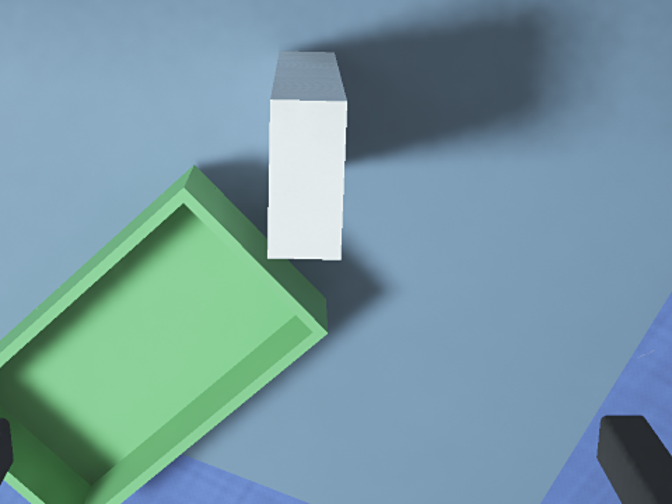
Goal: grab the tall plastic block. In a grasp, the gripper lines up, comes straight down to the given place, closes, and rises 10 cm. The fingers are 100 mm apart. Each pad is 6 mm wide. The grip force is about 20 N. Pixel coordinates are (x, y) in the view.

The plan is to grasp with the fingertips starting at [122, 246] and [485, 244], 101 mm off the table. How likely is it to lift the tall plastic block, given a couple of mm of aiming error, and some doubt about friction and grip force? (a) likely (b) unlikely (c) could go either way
b
